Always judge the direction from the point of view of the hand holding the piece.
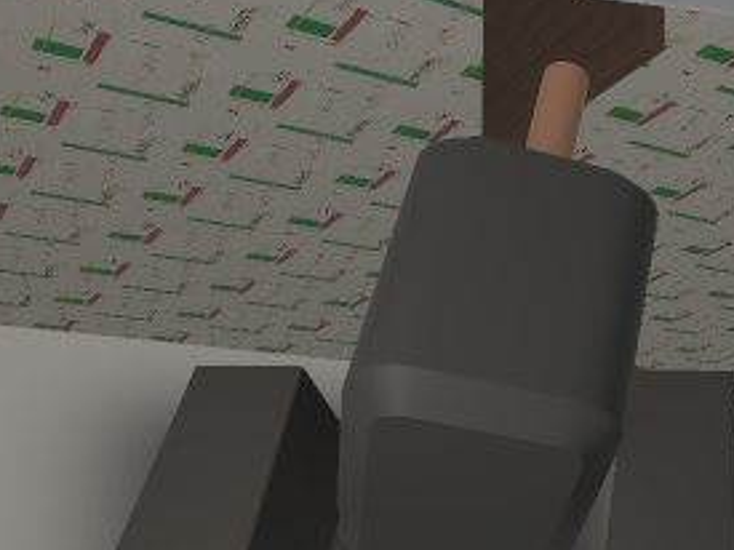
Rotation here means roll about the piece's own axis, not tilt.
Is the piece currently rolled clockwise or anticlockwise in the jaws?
Clockwise
